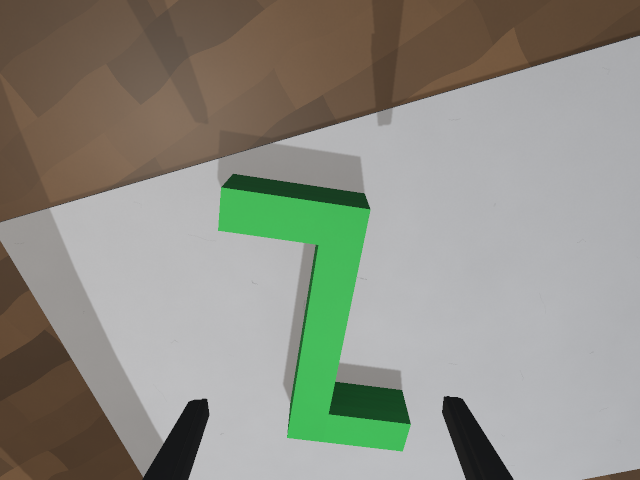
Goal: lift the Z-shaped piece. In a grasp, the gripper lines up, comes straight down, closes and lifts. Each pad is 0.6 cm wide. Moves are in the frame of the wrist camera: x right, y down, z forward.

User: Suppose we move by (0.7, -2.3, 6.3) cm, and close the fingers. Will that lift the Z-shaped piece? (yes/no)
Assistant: no

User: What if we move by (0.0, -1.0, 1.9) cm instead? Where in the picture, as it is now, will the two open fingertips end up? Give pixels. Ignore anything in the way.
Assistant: (224, 353) and (425, 350)

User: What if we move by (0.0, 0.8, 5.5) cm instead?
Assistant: (244, 372) and (403, 370)

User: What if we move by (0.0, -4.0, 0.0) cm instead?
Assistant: (208, 259) and (442, 256)
